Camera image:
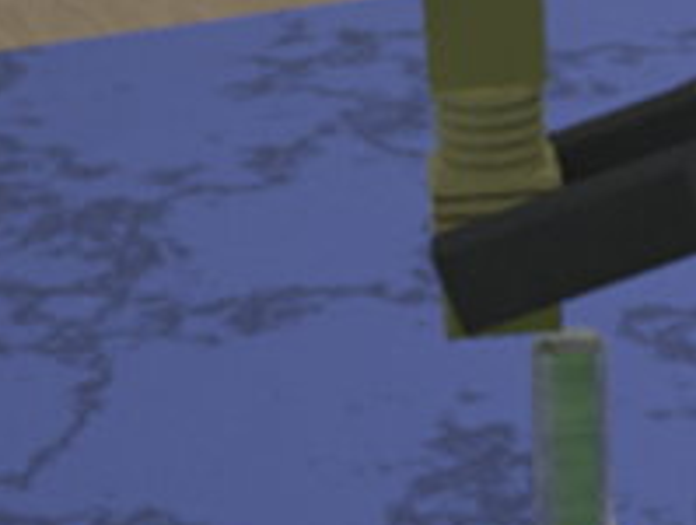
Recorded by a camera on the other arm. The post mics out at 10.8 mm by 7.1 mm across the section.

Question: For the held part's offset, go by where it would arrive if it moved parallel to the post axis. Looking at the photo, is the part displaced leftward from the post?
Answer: Yes

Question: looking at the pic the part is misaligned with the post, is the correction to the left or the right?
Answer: to the right

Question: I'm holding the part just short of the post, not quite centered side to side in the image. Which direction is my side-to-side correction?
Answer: Rightward.
